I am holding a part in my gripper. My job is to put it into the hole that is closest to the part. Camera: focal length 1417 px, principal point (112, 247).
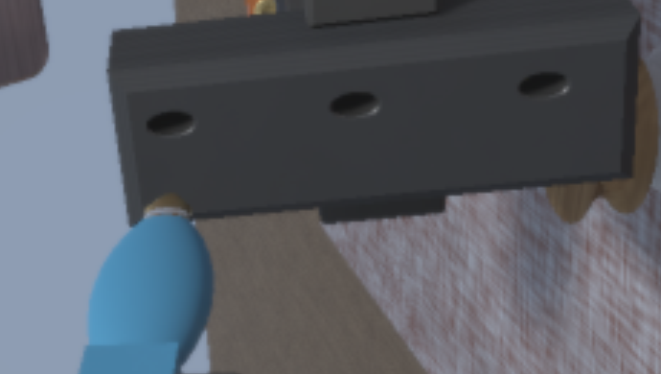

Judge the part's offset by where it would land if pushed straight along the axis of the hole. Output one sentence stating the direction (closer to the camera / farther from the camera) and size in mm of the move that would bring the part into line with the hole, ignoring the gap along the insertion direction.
Move it 1 mm closer to the camera.
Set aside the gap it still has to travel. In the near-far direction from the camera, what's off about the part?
It's too far from the camera.
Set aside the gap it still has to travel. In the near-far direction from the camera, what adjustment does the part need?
Move it nearer the camera.
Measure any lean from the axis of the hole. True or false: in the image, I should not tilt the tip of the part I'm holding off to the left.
False
